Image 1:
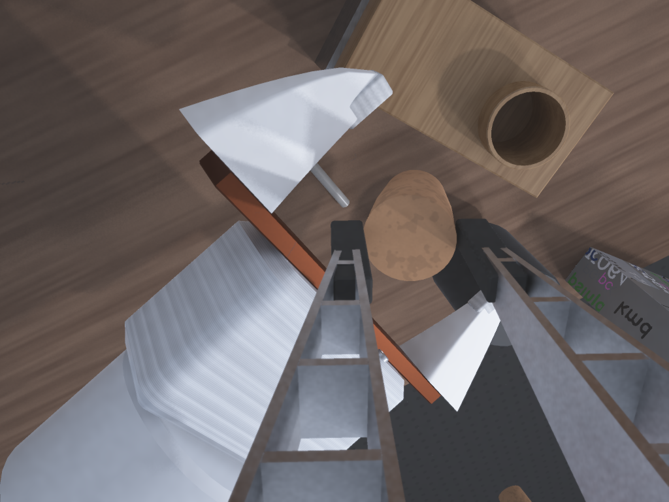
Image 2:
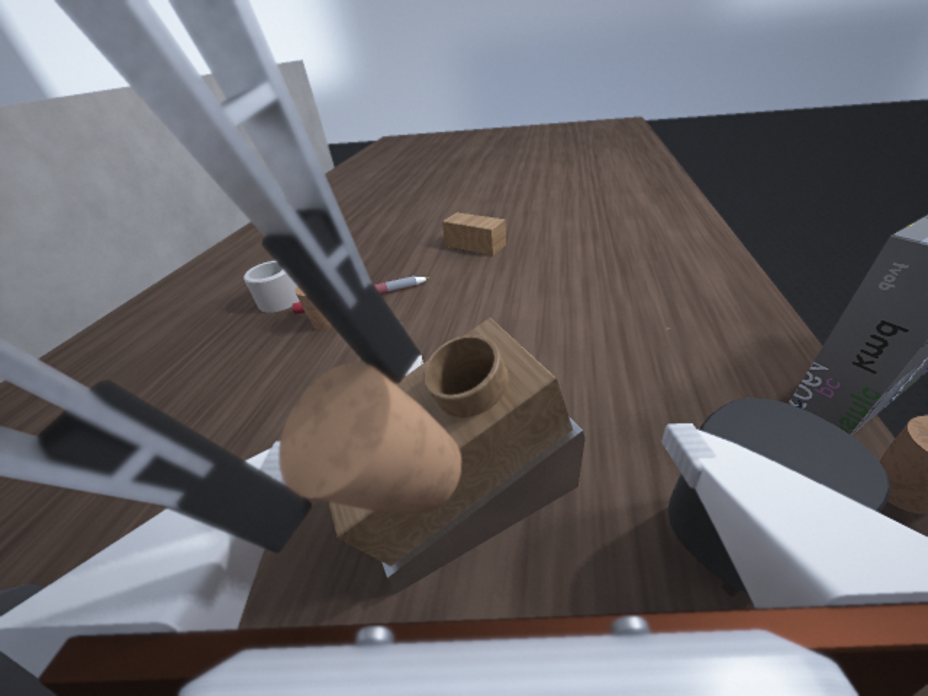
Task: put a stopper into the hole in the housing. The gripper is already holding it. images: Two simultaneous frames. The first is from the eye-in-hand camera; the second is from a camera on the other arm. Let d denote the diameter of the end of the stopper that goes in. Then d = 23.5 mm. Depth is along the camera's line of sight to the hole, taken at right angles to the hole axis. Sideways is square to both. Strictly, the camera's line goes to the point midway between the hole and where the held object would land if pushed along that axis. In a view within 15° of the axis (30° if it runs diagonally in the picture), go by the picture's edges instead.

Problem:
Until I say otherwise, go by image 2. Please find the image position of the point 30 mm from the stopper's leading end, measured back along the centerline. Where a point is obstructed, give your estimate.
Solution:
[338, 427]

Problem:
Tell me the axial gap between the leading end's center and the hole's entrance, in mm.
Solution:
13.3 mm

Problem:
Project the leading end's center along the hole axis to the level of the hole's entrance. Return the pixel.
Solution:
[445, 490]

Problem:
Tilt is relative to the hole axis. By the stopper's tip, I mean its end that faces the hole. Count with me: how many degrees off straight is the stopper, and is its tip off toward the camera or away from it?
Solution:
5 degrees, away from the camera.

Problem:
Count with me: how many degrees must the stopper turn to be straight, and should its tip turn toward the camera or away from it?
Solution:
5 degrees, toward the camera.

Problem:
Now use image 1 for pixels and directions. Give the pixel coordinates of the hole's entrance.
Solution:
[528, 129]

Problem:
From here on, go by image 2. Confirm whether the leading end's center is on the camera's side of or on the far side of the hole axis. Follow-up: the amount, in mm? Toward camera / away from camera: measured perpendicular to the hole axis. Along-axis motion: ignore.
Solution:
camera's side, 34.5 mm

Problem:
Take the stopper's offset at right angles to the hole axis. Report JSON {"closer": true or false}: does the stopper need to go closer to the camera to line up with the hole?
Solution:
{"closer": false}

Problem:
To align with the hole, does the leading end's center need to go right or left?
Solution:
right

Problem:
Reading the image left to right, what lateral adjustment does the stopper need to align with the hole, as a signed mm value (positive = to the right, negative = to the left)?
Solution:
+24.9 mm

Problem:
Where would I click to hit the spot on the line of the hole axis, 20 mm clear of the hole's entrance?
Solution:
[435, 324]

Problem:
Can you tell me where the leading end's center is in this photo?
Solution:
[424, 469]

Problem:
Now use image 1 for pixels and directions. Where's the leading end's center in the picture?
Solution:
[414, 200]

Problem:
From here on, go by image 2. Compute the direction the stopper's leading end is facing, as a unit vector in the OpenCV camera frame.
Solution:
[0.44, 0.49, 0.75]

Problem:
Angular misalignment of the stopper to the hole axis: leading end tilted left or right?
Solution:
right

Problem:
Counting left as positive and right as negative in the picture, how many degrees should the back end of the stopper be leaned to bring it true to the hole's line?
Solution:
-10°

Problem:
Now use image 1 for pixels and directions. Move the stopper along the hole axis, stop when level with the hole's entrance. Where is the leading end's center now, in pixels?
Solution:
[408, 186]

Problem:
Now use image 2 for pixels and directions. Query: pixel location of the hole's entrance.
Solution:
[459, 364]
